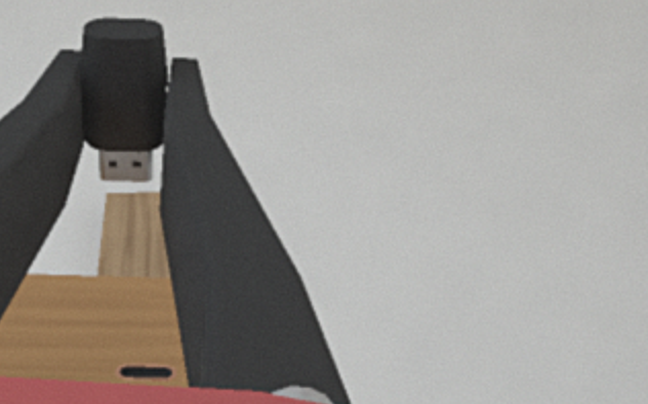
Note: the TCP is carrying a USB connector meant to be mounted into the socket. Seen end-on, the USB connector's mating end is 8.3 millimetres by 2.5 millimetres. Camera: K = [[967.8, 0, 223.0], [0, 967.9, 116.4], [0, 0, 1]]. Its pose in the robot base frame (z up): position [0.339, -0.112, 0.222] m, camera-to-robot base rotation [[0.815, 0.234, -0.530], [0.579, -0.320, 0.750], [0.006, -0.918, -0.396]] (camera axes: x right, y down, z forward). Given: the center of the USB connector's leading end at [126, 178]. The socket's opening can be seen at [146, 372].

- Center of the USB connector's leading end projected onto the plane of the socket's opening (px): [118, 355]
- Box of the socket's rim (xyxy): [119, 366, 172, 378]

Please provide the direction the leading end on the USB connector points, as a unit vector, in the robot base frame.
[-0.07, 0.06, -1.00]
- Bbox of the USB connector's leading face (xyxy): [99, 173, 152, 183]
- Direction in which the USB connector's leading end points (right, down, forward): [-0.03, 0.88, 0.48]
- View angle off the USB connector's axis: 58 deg

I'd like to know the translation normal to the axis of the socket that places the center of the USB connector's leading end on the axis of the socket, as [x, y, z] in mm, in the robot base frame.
[6.3, -0.3, -0.3]

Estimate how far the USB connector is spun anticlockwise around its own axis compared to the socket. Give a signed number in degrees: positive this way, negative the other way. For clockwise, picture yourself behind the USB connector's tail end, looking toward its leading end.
-3

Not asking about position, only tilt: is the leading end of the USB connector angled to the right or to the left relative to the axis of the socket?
Right

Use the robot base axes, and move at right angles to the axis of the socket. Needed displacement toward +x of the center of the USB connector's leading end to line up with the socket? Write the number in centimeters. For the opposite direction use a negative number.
+0.63

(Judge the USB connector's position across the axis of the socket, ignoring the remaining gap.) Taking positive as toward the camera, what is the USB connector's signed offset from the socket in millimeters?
-4.2 mm

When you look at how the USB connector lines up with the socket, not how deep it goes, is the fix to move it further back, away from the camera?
No

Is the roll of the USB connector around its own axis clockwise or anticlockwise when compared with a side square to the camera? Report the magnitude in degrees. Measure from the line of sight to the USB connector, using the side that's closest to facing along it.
5 deg clockwise
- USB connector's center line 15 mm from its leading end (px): [124, 91]

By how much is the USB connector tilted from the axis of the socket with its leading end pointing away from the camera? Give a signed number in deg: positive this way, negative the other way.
+5
